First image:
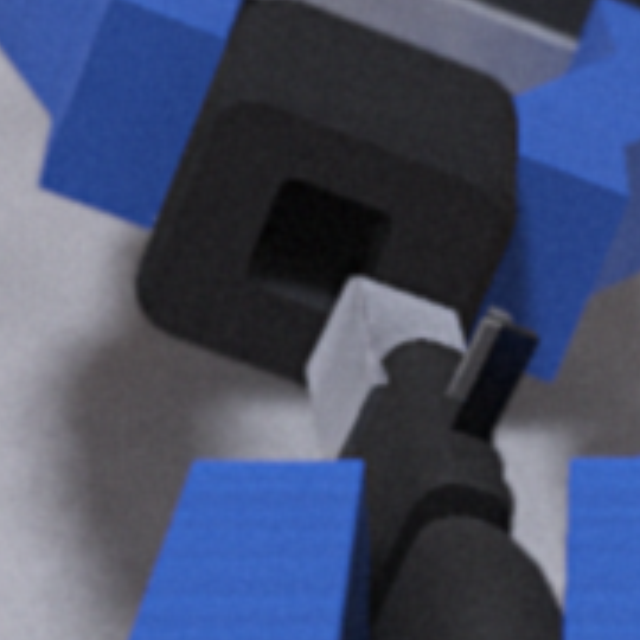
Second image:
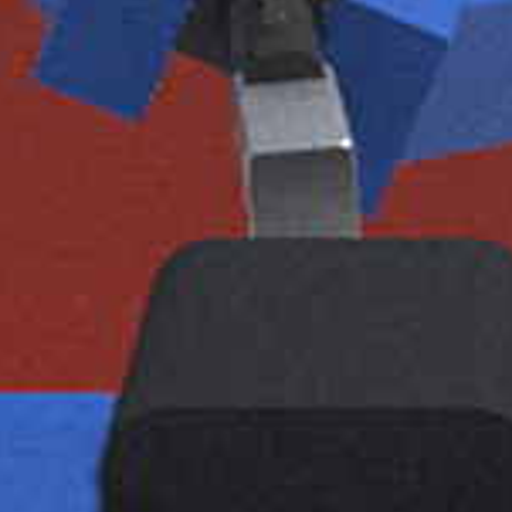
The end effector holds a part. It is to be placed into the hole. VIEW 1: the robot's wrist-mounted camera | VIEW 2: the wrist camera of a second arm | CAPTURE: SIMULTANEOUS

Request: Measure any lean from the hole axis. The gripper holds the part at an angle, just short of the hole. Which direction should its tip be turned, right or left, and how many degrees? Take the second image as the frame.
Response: Left, 9 degrees
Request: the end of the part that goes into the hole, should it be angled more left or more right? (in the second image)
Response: left
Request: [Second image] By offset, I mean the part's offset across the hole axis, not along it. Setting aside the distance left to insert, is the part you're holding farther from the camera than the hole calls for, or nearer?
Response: Nearer
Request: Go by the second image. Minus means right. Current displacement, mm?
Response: 5.2 mm
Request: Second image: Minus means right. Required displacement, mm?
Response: -5.2 mm
